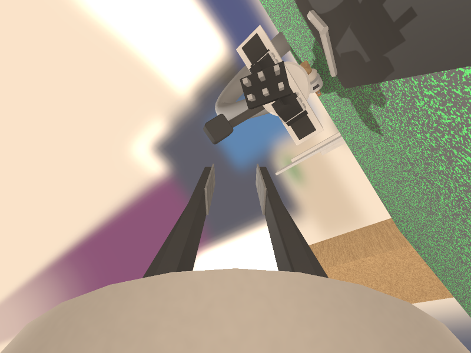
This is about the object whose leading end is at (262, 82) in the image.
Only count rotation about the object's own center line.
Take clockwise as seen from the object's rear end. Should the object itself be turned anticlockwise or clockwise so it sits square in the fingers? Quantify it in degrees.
17 deg clockwise
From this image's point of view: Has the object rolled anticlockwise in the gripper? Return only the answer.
No
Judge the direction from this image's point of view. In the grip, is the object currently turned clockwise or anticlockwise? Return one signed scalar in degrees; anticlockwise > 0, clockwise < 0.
-17
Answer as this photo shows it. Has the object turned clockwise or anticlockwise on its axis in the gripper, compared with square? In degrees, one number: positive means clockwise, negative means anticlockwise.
17
